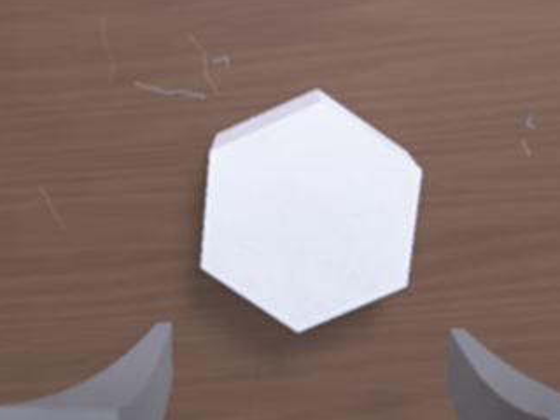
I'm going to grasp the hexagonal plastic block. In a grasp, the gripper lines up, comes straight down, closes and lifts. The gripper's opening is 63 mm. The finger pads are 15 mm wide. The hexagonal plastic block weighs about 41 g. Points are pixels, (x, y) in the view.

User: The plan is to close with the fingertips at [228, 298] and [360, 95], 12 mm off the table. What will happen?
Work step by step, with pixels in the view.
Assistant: Way in: clear.
The fingers overlap it by 9 mm from their tips.
Width at the pads: 51 mm
Once gripped, the pads press on it head-on.
Weight: about 41 g
Center of mass: [307, 207], 4 mm horizontally from the middle of where it's gripped
The pads can hold that.
Answer: It's held firmly, and lifts cleanly.
